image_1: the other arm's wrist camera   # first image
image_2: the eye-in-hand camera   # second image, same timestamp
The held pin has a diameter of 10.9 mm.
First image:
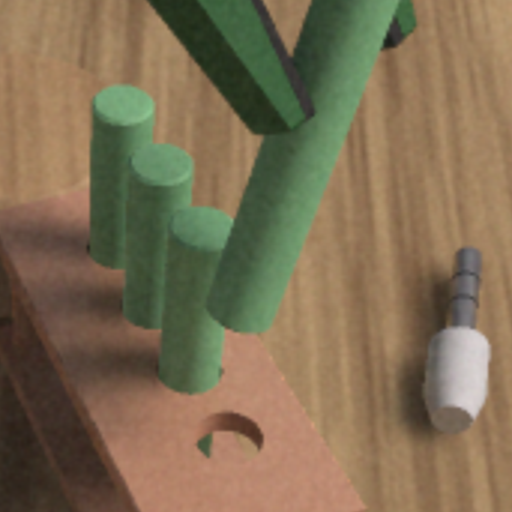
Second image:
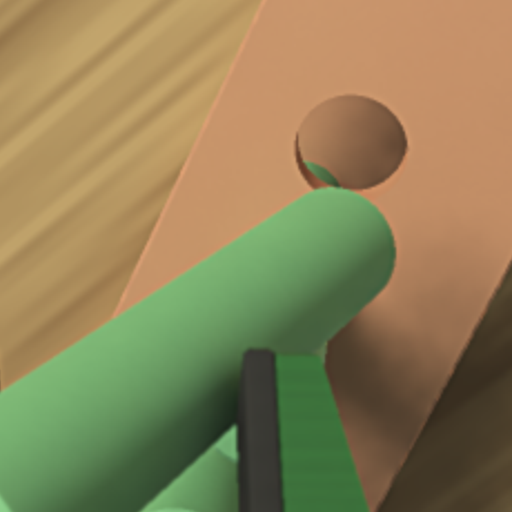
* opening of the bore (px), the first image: (228, 437)
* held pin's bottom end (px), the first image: (237, 315)
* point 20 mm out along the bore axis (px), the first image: (239, 354)
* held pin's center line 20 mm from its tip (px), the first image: (279, 202)
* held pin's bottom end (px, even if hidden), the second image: (338, 246)
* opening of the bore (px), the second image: (351, 149)
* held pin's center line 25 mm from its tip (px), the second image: (226, 332)
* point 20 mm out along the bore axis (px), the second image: (344, 205)
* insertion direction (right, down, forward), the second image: [0.14, -0.22, 0.97]
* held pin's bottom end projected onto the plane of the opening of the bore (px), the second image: (349, 162)
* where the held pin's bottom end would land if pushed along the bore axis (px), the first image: (223, 432)

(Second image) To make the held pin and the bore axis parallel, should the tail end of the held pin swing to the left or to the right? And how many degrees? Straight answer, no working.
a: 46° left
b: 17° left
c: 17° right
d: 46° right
c

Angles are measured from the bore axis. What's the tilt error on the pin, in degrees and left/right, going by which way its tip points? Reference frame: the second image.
17° right

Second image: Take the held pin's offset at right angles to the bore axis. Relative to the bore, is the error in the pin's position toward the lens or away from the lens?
Away from the lens

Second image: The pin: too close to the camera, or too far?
Too far

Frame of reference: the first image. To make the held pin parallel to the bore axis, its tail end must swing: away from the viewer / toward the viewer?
toward

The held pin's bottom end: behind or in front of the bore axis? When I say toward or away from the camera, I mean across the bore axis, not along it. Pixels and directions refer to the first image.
behind
